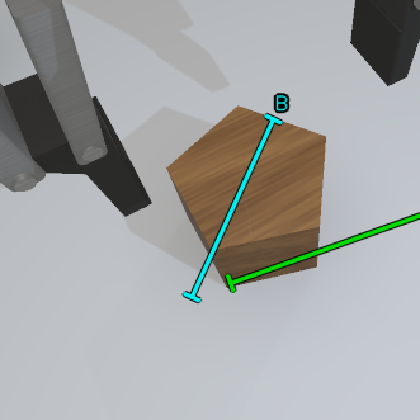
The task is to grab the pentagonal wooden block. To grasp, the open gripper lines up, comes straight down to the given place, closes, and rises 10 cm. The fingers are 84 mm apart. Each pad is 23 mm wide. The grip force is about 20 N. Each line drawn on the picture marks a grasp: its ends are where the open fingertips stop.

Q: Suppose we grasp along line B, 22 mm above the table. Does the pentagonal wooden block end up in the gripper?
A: Yes
